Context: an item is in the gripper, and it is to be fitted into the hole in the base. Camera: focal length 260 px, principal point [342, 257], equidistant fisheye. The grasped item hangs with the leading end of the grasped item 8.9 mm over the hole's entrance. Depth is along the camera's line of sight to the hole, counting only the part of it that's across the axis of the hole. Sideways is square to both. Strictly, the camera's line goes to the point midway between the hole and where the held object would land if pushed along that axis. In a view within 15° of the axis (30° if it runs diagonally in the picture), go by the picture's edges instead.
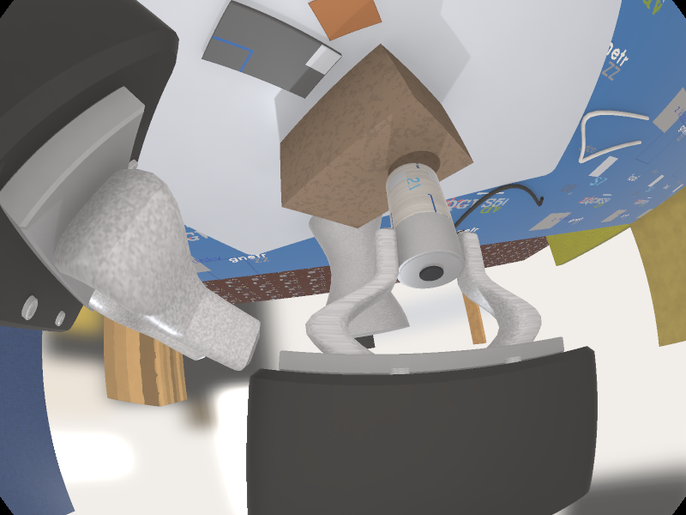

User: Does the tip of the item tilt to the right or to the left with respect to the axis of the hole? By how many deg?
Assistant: Right, 2°

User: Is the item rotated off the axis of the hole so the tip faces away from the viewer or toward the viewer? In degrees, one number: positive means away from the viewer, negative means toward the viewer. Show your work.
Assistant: If it were straight, the item would be seen about 58° from end-on
It's seen about 40° from end-on
Its rear end leans 58 - 40 = 18° toward the viewer, so its tip points away from the viewer
=> 18
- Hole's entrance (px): [414, 169]
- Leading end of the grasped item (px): [412, 184]
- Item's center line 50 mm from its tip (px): [431, 272]
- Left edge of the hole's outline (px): [389, 177]
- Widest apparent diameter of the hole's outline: 54 px
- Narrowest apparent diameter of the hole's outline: 31 px
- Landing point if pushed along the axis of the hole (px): [407, 170]
